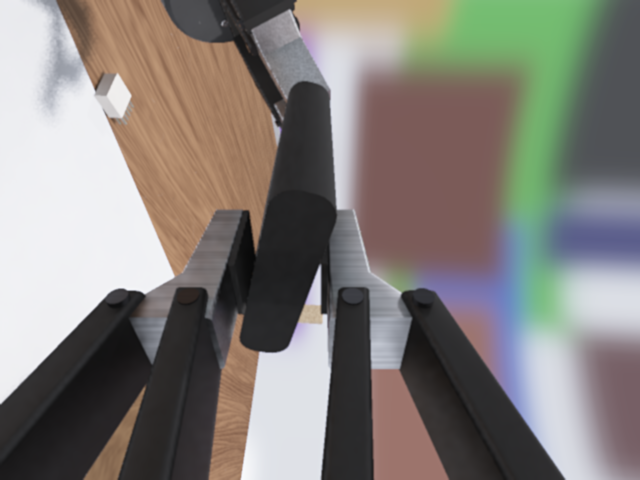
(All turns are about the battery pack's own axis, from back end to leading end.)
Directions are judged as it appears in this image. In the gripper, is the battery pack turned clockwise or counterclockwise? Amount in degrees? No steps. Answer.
15 degrees clockwise
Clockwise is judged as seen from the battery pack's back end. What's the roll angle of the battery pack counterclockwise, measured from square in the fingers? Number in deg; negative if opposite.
-15
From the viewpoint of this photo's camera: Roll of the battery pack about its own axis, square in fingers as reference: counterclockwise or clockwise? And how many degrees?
15 degrees clockwise
